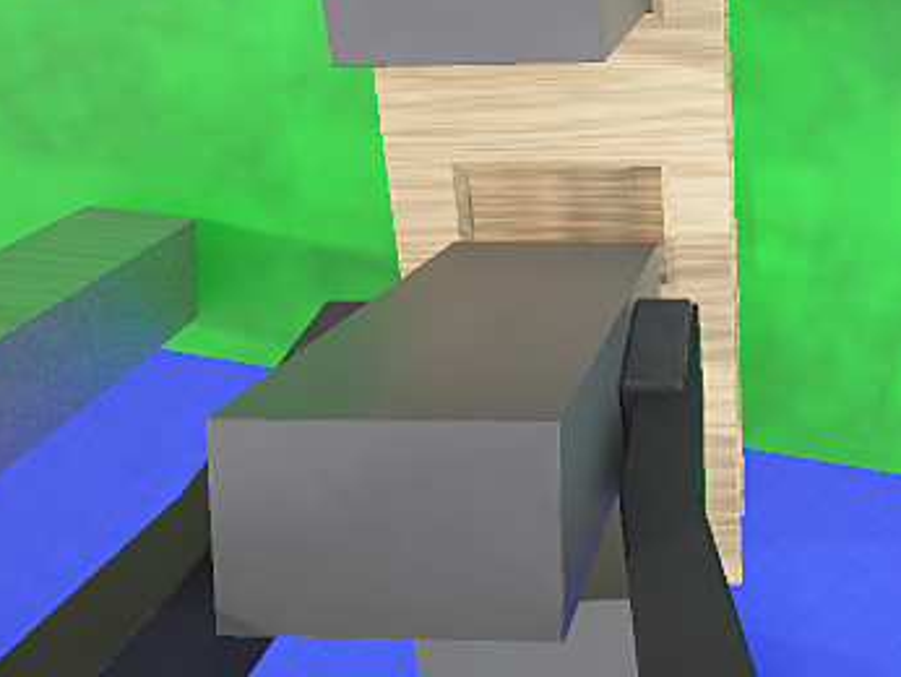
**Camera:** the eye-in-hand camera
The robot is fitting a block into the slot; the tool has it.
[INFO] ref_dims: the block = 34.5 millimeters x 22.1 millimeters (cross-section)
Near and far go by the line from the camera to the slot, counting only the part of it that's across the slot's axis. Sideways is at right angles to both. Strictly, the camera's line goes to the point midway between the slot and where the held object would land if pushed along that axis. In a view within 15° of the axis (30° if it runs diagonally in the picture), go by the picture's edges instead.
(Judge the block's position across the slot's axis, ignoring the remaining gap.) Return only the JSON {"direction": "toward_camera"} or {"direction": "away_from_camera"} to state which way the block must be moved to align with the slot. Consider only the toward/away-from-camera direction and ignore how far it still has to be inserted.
{"direction": "toward_camera"}
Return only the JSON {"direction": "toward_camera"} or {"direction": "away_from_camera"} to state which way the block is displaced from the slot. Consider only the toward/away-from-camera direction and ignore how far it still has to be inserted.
{"direction": "away_from_camera"}
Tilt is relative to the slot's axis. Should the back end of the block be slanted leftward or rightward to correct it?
It should be slanted rightward.
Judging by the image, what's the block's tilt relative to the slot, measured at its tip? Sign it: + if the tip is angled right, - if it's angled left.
6°
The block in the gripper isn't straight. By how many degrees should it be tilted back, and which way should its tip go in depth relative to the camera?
7°, tip toward the camera
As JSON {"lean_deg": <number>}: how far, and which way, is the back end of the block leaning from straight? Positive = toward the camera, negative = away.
{"lean_deg": 7}
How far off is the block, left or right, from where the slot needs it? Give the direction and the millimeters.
5 mm right
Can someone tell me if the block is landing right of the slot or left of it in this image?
It's landing right of it.
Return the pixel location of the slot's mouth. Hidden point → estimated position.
[566, 230]
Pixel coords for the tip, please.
[558, 305]
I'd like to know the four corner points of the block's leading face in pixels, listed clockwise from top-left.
[455, 240], [659, 241], [660, 370], [459, 368]
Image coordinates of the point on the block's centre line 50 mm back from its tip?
[420, 484]
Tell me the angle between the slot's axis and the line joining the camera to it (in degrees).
29°
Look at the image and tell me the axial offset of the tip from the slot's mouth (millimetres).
15 mm
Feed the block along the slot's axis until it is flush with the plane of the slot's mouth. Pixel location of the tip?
[578, 262]
